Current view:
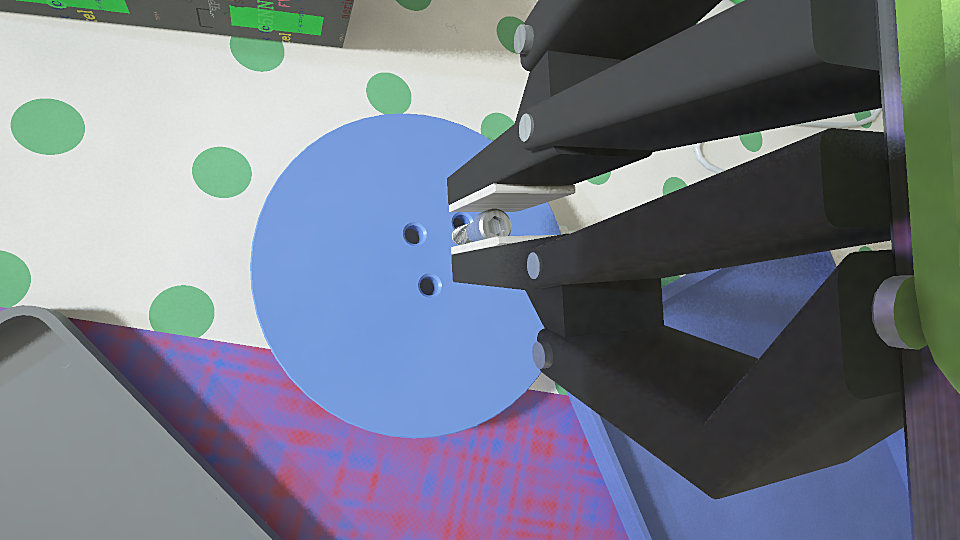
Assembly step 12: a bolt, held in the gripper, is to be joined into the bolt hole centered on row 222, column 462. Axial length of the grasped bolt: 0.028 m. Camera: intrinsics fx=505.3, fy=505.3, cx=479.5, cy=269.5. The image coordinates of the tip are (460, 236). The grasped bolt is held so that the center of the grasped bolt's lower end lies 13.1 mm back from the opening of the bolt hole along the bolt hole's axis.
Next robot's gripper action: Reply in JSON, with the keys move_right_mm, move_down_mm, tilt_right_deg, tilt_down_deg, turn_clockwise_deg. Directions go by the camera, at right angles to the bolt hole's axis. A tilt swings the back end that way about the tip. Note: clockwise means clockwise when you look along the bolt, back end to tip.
{"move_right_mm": 5.8, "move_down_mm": -8.1, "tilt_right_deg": 0, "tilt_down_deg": -7, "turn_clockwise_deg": 0}
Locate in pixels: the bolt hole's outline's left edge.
(454, 222)
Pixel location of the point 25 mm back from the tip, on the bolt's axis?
(492, 227)
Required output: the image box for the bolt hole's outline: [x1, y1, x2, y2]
[454, 213, 471, 231]
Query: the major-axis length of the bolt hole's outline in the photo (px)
19 px
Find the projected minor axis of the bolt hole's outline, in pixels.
17 px
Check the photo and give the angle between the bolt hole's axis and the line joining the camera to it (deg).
25 degrees
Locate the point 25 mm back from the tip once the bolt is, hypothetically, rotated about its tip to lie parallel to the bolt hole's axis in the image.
(492, 215)
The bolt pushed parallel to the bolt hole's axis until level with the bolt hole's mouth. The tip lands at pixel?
(446, 244)
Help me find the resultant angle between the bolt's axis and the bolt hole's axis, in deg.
7 degrees
